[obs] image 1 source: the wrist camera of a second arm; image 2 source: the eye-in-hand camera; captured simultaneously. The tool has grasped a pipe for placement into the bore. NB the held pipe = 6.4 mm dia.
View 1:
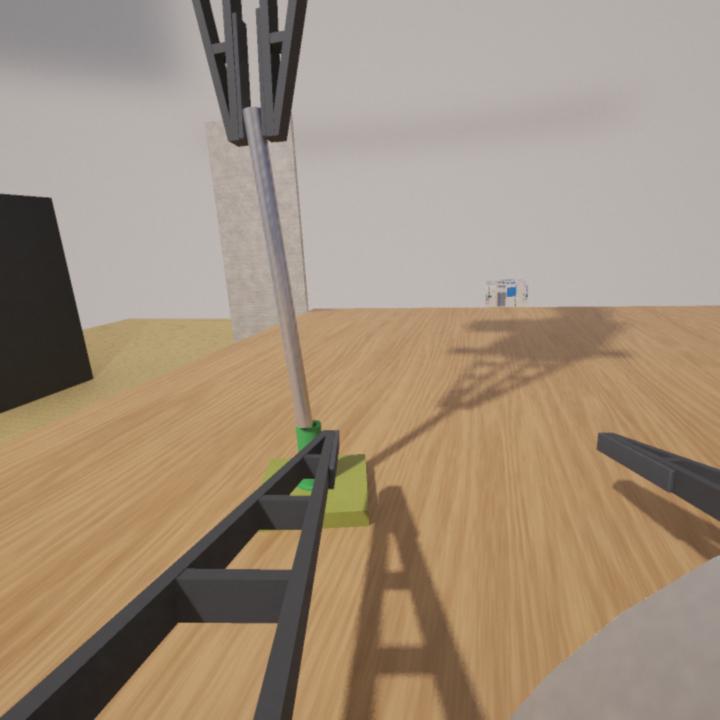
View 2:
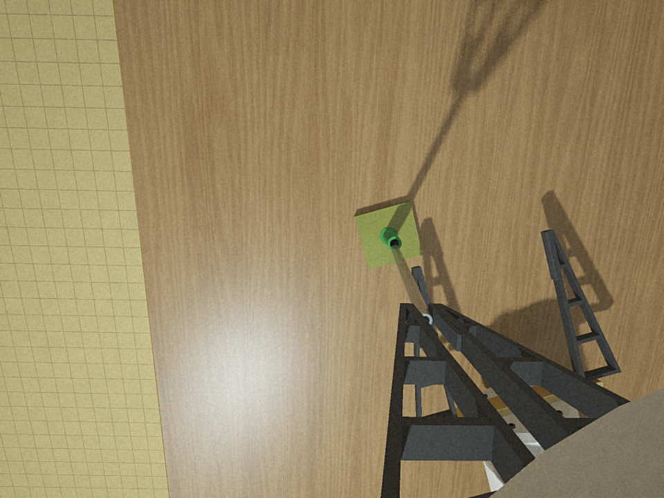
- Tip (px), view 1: (304, 424)
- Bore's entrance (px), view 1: (308, 424)
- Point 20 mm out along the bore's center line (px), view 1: (304, 377)
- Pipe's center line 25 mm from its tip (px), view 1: (294, 364)
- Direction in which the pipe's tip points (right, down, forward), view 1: [0.12, 0.95, 0.28]
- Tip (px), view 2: (395, 249)
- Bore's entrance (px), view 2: (394, 243)
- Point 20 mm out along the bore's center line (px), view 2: (399, 250)
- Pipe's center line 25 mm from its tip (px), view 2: (399, 259)
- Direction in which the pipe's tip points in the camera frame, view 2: [0.06, -0.26, 0.96]
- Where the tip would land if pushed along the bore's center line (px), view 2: (394, 248)
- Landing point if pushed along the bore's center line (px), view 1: (305, 428)
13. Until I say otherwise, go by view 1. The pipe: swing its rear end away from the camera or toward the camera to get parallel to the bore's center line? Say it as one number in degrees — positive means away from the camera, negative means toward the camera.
0
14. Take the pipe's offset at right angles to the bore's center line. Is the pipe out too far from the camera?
No
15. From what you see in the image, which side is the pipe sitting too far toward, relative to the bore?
The left
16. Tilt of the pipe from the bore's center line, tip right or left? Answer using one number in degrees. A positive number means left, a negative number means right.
-4
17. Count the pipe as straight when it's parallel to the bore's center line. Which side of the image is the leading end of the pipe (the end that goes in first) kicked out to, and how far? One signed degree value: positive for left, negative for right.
-4°
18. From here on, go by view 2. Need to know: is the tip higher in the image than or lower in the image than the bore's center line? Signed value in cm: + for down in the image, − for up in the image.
0.39
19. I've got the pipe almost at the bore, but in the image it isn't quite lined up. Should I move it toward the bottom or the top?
top
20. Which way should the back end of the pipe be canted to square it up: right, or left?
It should be canted right.
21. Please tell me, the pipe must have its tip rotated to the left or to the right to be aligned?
To the left.
